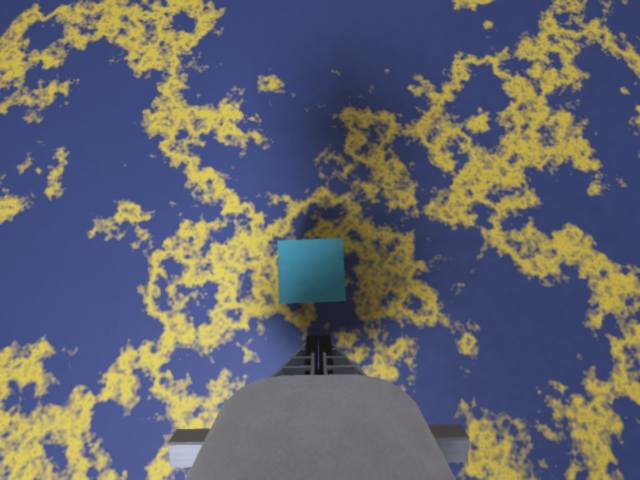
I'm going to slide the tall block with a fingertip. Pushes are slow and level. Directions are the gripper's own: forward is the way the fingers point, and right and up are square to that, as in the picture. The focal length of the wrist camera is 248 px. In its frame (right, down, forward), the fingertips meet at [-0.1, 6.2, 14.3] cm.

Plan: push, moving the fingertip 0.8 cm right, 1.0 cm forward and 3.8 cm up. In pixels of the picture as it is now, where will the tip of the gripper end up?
[331, 278]

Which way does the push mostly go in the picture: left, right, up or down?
up

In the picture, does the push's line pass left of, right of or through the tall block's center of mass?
Right of it

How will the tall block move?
It slides, and turns counterclockwise by about 30° (seen from above).

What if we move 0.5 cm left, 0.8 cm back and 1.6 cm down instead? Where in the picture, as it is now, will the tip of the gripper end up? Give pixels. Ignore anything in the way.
[309, 383]

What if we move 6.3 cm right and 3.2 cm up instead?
[429, 293]

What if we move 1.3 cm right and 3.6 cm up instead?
[340, 287]

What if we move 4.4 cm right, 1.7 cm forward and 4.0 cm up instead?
[387, 271]
